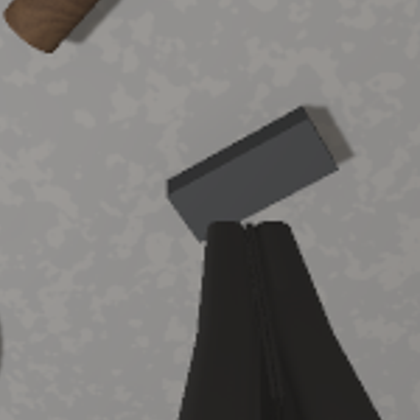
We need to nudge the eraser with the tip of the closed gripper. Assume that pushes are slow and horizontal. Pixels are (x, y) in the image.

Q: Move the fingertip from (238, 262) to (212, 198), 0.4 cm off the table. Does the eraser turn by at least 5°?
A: Yes.
